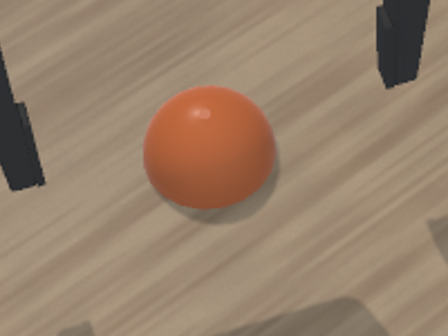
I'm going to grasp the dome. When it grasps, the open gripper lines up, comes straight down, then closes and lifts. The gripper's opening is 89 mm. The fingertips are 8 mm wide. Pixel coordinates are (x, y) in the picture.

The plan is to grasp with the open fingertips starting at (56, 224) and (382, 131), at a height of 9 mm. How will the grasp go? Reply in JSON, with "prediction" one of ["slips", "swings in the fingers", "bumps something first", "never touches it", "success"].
{"prediction": "slips"}
